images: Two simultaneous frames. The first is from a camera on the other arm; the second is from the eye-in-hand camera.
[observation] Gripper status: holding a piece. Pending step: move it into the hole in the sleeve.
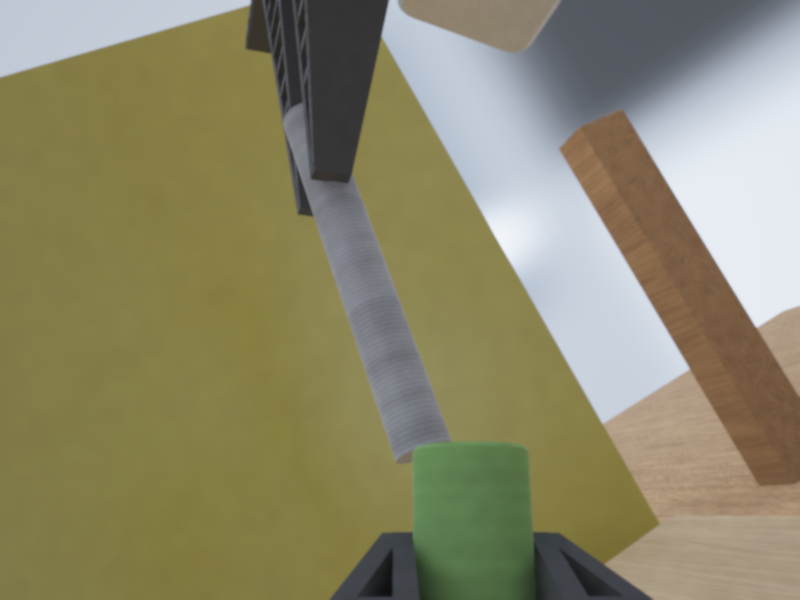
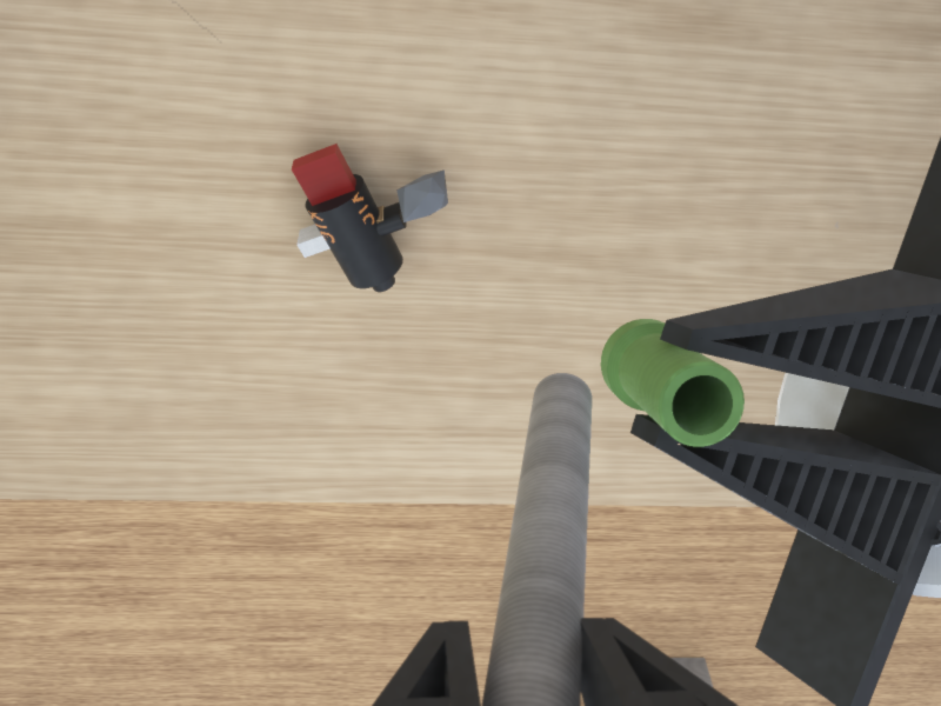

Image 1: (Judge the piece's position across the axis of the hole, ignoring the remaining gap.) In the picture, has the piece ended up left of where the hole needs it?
Yes
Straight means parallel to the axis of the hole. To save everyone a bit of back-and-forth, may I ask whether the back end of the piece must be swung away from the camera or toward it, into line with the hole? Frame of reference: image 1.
Toward
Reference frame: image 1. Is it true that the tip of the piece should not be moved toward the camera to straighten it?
Yes
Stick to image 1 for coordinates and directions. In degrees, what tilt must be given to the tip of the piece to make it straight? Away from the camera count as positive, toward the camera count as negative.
+6°
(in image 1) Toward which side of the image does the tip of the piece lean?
Right
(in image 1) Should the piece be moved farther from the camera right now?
No
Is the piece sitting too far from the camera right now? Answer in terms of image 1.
Yes
